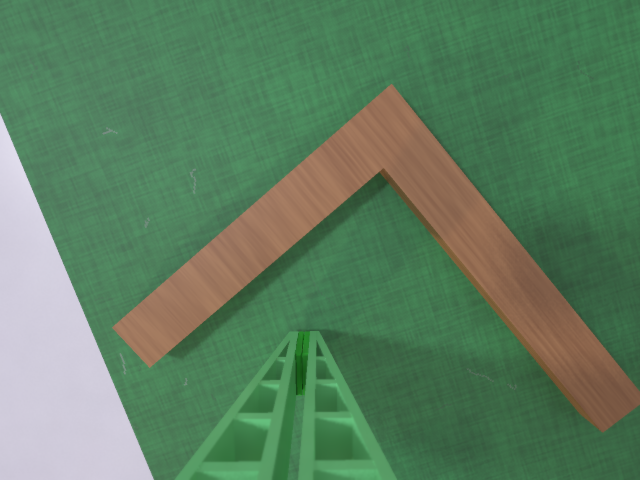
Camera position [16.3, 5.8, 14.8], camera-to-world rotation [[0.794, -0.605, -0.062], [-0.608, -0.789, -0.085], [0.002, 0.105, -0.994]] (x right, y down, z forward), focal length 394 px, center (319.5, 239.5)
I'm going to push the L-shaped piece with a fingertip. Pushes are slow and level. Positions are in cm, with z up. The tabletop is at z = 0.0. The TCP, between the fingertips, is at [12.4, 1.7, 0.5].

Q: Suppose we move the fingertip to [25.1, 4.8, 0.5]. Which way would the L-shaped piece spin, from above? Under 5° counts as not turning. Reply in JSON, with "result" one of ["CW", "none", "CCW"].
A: {"result": "none"}
